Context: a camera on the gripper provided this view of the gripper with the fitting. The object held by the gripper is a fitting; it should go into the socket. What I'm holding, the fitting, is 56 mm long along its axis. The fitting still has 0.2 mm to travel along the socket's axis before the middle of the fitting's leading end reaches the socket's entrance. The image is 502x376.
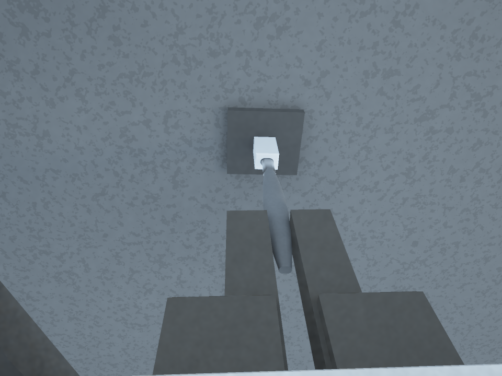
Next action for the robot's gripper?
It's lined up and straight, so push it straight in.
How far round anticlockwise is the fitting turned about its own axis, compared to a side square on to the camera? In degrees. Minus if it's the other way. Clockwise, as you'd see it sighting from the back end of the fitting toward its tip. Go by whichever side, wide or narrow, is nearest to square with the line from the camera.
-12
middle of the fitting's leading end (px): [267, 162]
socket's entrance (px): [266, 161]
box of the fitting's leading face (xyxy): [261, 158, 273, 165]
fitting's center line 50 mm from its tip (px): [282, 253]
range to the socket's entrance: 13.7 cm
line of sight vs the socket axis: 28°
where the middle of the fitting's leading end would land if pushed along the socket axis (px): [267, 161]
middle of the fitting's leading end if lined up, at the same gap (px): [266, 162]
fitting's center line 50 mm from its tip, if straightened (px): [282, 252]
